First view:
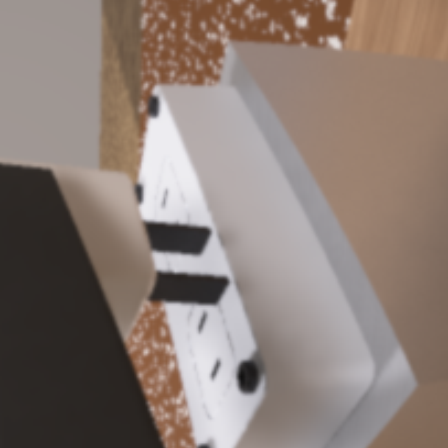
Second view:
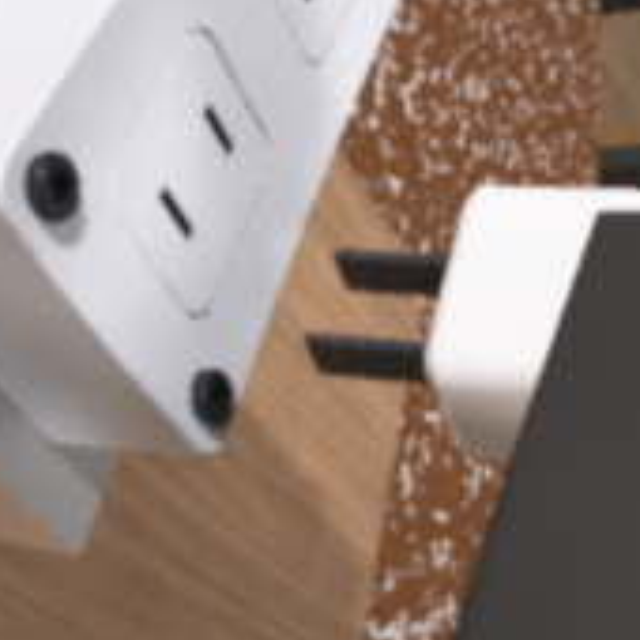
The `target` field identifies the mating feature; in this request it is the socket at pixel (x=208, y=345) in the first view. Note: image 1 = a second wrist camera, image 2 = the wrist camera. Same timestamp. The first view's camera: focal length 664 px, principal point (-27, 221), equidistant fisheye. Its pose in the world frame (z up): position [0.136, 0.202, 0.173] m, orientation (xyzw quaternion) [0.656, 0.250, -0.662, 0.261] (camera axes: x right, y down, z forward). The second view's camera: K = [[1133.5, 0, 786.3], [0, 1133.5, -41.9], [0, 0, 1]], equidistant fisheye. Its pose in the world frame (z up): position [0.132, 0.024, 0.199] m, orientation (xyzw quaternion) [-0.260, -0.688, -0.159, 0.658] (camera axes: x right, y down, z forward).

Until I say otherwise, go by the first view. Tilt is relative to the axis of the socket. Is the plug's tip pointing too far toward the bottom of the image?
Yes

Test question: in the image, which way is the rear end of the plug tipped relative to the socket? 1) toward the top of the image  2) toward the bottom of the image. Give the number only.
1

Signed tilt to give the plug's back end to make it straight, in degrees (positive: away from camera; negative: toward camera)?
+7°

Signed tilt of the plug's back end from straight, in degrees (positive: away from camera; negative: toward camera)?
-7°

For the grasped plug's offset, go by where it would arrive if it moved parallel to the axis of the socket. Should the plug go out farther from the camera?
Yes

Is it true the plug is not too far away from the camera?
Yes

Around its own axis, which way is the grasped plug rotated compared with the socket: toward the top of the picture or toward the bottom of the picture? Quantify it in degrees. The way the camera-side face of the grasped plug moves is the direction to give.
0°
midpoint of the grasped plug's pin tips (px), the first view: (215, 265)
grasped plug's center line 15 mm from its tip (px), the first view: (140, 259)
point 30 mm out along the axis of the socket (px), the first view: (69, 351)
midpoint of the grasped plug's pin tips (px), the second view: (325, 310)
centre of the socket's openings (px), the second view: (198, 170)
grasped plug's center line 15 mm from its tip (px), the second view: (445, 319)
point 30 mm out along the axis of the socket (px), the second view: (450, 152)
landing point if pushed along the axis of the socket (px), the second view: (292, 310)
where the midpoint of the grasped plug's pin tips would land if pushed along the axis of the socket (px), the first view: (238, 265)
